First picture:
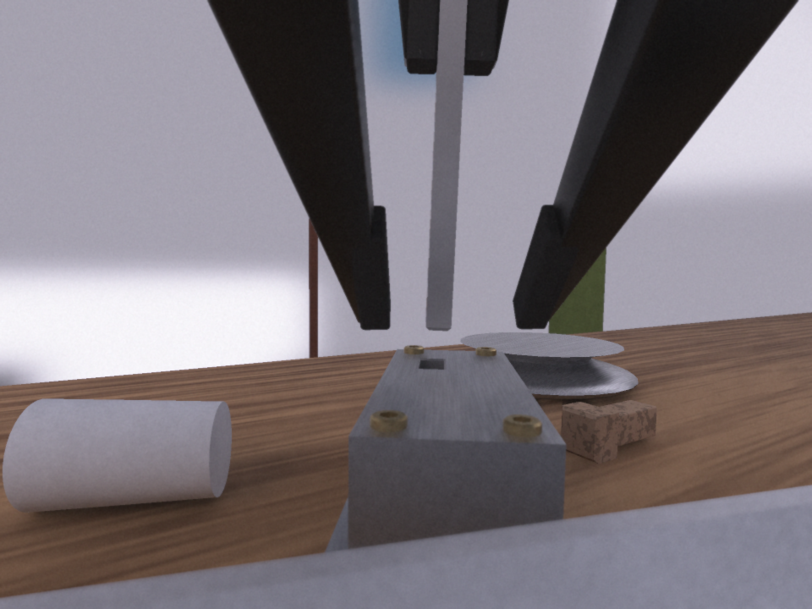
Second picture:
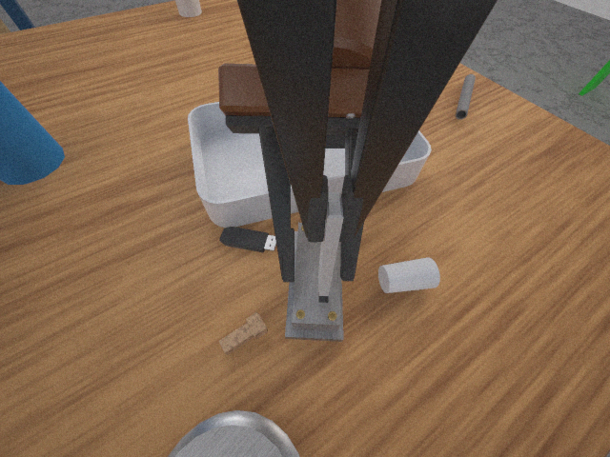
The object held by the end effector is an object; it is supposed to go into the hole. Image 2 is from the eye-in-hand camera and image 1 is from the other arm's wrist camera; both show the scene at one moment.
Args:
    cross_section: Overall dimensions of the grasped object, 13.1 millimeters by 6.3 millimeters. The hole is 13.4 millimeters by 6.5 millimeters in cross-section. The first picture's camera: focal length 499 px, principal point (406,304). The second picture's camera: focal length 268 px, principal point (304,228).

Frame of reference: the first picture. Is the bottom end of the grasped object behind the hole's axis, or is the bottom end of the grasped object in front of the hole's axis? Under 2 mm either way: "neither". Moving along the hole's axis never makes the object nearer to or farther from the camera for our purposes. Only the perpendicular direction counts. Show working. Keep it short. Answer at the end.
The first picture: bottom at (437,327), hole at (431,363)
The second picture: bottom at (323,286), hole at (323,292)
Let g be the gap along the axis, d the offset away from the first picture's camera, and s the offset to the right in the first picture
s ≈ 1.4 mm
In the first picture it looks 9.4 mm out along the axis: 0.98 g + 0.19 d = 9.4
In the second picture it looks 3.5 mm out along the axis: 0.33 g - 0.91 d - 0.23 s = 3.5
Solving: g = 9.7 mm, d = -0.7 mm
So: neither
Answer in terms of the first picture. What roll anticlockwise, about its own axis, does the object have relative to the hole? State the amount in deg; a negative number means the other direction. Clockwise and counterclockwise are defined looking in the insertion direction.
3
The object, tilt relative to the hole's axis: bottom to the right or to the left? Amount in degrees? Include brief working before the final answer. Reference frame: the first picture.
Bottom at (437,327)
50 mm back along its center line: (446,129)
If it were straight, that would be at (441,130)
The difference has a component of 5.6 px to the right
At about 3.99 px/mm, that's 5.6 / 3.99 = 1.4 mm
Its top leans asin(1.4 / 50) = 2° that way, so its bottom points to the left
So: 2° left
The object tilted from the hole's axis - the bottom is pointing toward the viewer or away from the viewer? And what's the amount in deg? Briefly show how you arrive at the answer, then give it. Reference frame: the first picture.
Bottom at (437,327)
50 mm back along its center line: (446,129)
If it were straight, that would be at (441,130)
The difference has a component of 1.3 px toward the viewer
At about 1.07 px/mm, that's 1.3 / 1.07 = 1.2 mm
Its top leans asin(1.2 / 50) = 1° that way, so its bottom points away from the viewer
So: 1° away
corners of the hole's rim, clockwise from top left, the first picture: (420,358), (444,359), (444,369), (418,368)
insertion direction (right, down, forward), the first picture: [-0.01, 1.00, 0.08]
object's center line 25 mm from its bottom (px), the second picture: (325,271)
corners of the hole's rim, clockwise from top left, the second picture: (319,283), (328,283), (328,302), (319,301)
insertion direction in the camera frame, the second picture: [-0.02, 0.53, 0.85]
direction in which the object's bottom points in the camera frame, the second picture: [0.00, 0.55, 0.83]
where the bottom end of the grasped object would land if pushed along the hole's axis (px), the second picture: (321,291)
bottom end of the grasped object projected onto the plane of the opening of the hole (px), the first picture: (436,364)
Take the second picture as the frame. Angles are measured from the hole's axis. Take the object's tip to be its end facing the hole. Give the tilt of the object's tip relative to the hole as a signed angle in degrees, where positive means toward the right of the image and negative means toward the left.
+2°
